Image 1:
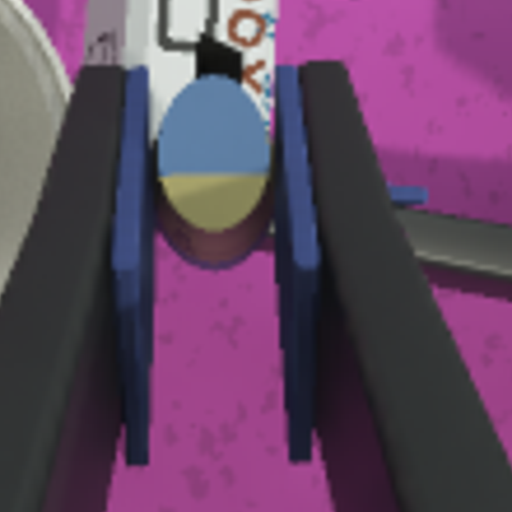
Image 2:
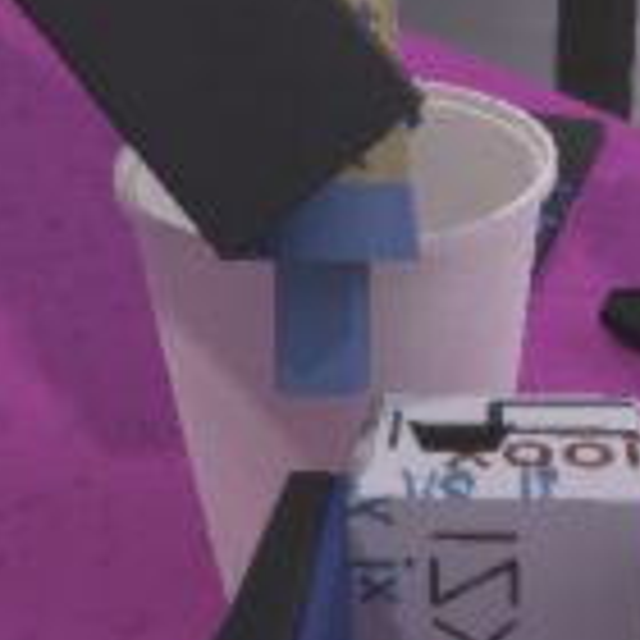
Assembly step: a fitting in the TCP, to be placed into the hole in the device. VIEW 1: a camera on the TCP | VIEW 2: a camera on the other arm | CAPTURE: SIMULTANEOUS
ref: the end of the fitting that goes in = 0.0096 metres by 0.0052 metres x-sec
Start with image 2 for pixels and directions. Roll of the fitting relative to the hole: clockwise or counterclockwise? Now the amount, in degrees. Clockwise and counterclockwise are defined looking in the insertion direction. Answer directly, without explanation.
Counterclockwise, 4 degrees
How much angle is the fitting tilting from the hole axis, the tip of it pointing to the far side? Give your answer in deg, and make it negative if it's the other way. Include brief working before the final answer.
If it were straight, the fitting would be seen about 63° from end-on
It's seen about 84° from end-on
Its tail end leans 84 - 63 = 21° to the far side, so its tip points to the near side
Answer: -21
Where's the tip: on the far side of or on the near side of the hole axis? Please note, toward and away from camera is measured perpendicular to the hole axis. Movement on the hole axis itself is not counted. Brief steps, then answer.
Image 2: tip at (320, 393), hole at (460, 437)
Image 1: tip at (214, 188), hole at (218, 78)
Let g be the gap along the axis, d the offset away from image 2's camera, and s the offset to the right in image 2
s ≈ -13.6 mm
In image 2 it looks 4.3 mm out along the axis: 0.88 g + 0.48 d + 0.03 s = 4.3
In image 1 it looks -5.1 mm out along the axis: 0.38 g - 0.87 d + 0.32 s = -5.1
Solving: g = 3.9 mm, d = 2.6 mm
Answer: Far side
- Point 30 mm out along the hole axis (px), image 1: (324, 38)
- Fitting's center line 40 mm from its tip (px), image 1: (213, 153)
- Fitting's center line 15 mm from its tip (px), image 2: (320, 240)
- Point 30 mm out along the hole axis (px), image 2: (460, 143)
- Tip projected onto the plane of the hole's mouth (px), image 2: (322, 428)
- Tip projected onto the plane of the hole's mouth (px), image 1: (202, 190)
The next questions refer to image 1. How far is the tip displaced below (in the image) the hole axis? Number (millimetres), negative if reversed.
12.5
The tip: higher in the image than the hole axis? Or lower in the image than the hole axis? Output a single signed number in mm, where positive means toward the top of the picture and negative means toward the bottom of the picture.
-12.5
